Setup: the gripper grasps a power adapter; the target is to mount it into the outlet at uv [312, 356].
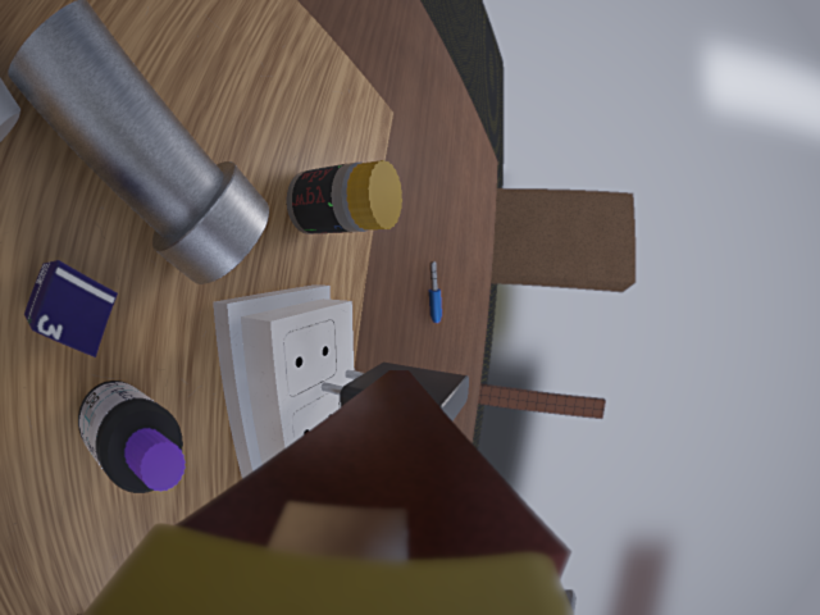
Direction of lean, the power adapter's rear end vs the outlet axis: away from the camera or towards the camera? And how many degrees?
0°
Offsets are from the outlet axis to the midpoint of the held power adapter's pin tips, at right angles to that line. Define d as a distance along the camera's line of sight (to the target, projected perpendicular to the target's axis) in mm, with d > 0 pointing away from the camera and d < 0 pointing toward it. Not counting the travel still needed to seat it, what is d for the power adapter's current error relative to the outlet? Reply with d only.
11
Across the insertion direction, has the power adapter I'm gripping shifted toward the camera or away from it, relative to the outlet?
It has shifted away from the camera.
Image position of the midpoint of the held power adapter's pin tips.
(335, 379)
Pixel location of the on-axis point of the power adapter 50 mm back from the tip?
(435, 401)
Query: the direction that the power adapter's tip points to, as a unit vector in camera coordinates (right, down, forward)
[-0.91, -0.09, 0.40]
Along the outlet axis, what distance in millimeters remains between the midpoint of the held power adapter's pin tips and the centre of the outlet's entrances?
7 mm
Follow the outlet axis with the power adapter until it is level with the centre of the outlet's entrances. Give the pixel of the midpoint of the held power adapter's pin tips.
(323, 376)
